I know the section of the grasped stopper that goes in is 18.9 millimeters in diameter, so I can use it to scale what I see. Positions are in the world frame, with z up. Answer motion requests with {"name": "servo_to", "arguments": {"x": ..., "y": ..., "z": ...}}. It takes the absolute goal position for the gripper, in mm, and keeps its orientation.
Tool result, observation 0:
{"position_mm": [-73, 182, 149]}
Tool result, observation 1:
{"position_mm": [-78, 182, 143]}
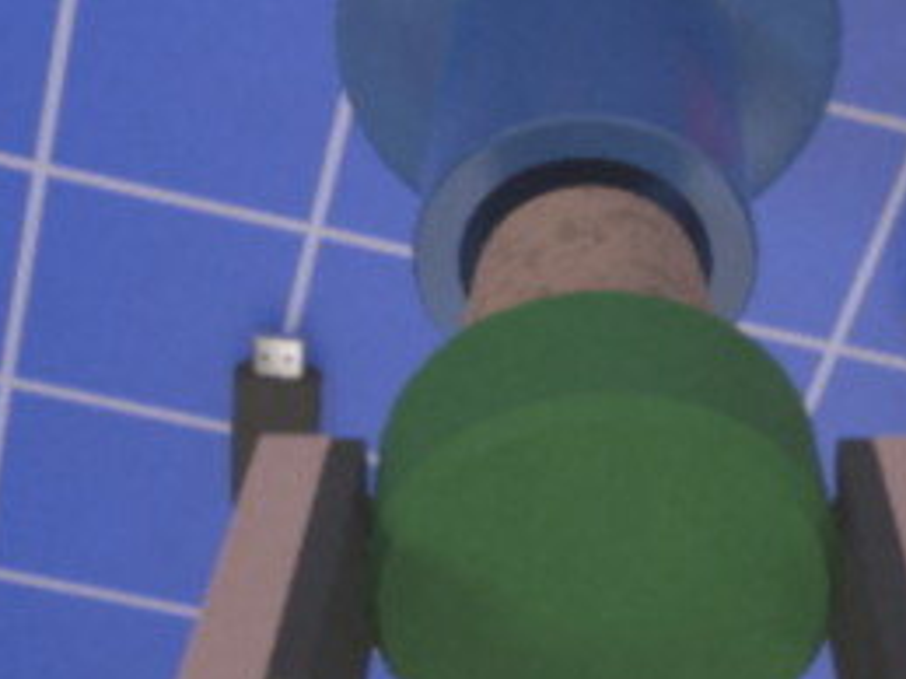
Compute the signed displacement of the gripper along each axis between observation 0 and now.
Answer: [-5, 0, -6]
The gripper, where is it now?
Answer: [-78, 182, 143]
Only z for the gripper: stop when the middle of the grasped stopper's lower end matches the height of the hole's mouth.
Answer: {"name": "servo_to", "arguments": {"x": -78, "y": 182, "z": 136}}
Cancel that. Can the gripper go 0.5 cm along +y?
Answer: {"name": "servo_to", "arguments": {"x": -78, "y": 187, "z": 143}}
